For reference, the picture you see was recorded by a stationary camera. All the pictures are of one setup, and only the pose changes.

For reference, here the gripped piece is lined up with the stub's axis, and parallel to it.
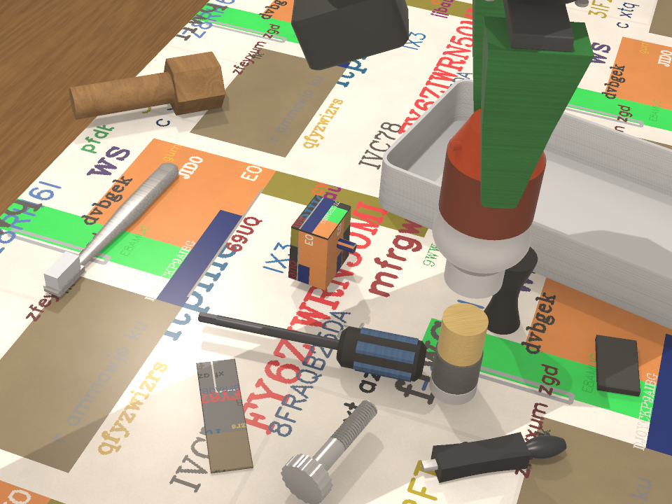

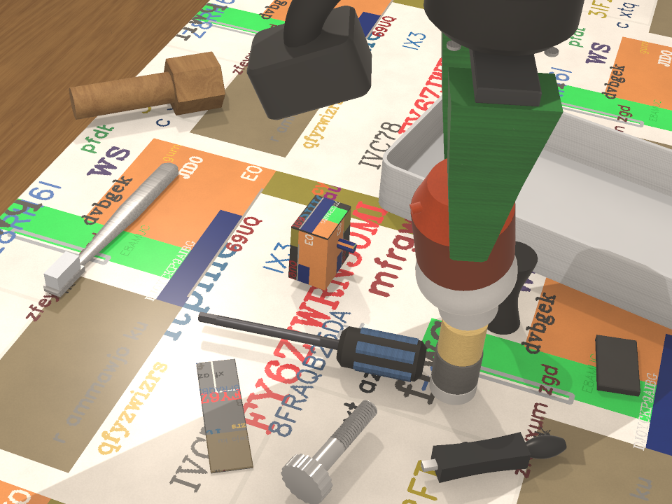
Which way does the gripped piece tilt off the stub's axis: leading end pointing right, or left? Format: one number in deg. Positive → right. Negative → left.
8

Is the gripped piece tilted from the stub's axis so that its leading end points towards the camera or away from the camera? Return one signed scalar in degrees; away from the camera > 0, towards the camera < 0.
13

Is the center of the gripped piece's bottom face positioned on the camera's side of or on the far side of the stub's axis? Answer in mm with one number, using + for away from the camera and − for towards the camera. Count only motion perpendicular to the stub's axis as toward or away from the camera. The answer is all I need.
-17.3
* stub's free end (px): (465,319)
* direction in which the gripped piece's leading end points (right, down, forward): [0.13, 0.60, 0.79]

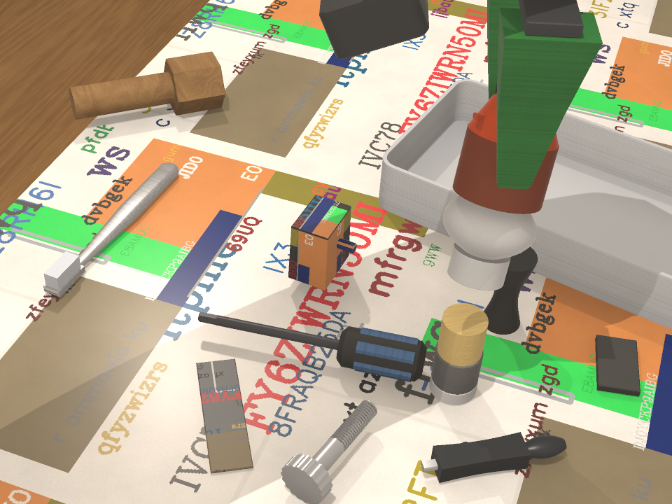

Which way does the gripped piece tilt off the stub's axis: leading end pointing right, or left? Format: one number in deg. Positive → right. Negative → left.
-4

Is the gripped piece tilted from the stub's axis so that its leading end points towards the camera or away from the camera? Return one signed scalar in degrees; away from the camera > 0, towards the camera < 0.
-20

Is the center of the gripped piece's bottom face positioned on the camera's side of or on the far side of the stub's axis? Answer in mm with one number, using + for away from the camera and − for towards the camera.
8.5
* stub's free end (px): (465,319)
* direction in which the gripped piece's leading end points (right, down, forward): [-0.19, 0.90, 0.38]

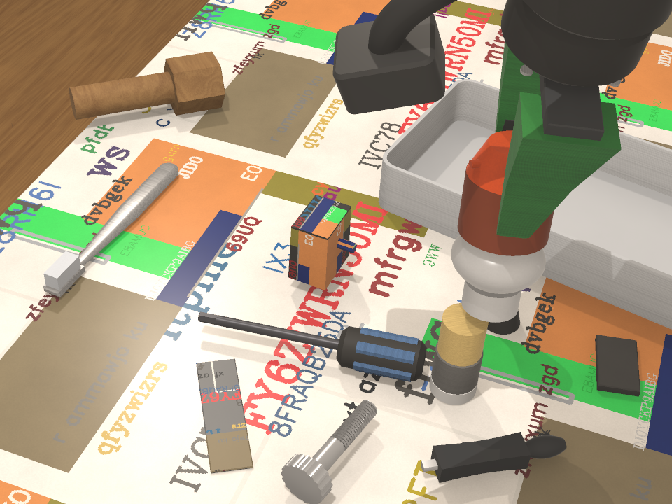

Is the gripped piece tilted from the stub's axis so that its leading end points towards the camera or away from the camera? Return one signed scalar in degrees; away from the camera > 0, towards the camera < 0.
-9

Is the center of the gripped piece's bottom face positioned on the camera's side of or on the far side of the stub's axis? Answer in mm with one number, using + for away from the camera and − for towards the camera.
6.8
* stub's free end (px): (465,319)
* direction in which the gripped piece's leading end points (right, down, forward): [-0.07, 0.84, 0.53]

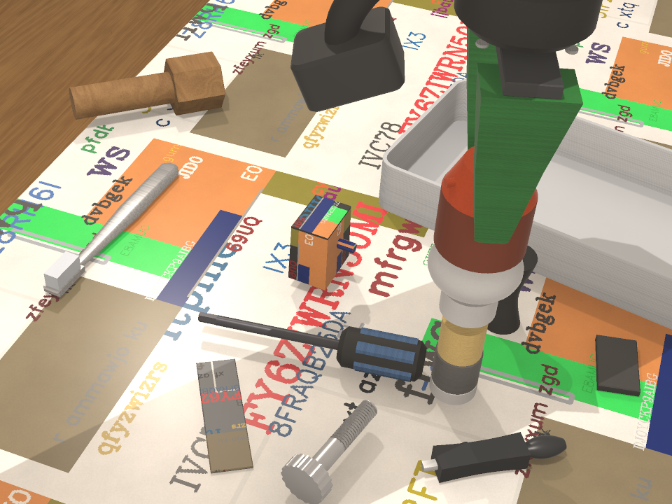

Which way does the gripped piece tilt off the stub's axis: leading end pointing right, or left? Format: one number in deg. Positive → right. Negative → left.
0

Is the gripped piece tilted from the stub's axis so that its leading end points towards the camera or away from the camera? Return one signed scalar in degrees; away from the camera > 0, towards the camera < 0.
0

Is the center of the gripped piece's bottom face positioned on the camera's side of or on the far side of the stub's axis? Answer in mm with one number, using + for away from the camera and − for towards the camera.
0.0
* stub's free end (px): (465,319)
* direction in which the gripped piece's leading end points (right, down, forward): [-0.05, 0.75, 0.66]

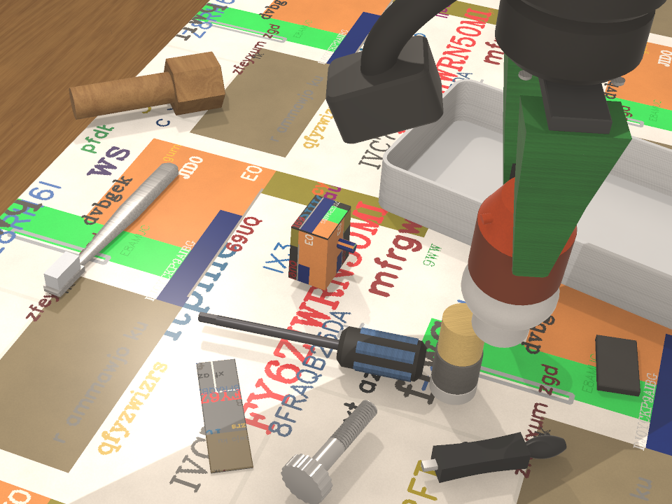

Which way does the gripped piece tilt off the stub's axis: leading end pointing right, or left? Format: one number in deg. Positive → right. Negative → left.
-1

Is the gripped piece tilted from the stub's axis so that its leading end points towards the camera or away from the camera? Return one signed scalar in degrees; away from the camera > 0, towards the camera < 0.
8

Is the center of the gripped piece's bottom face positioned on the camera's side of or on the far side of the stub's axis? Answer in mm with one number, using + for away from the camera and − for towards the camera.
-5.9
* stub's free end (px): (465,319)
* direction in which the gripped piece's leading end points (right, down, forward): [-0.04, 0.65, 0.76]

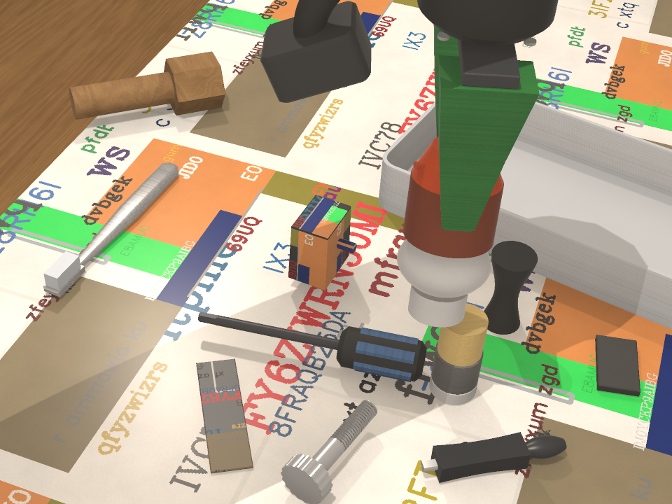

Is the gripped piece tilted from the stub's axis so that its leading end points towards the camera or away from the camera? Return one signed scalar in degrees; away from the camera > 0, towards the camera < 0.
-12
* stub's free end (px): (465,319)
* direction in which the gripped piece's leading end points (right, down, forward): [-0.09, 0.87, 0.49]

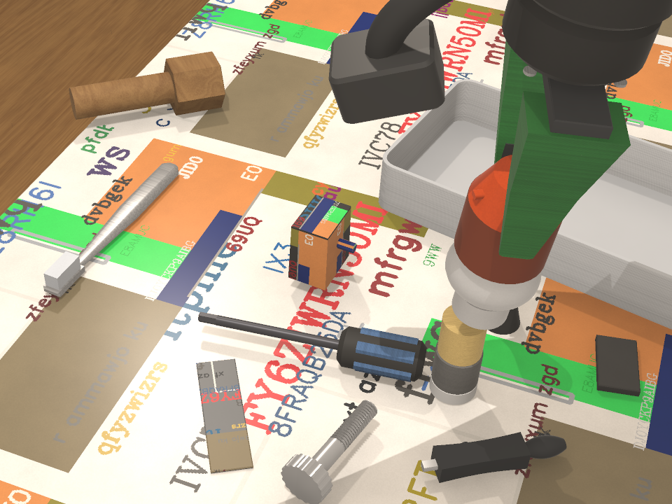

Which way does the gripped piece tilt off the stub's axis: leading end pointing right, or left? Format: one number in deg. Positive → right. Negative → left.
-5

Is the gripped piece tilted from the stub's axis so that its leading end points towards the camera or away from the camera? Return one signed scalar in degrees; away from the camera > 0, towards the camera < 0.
5
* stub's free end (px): (465,319)
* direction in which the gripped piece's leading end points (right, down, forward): [-0.12, 0.67, 0.74]
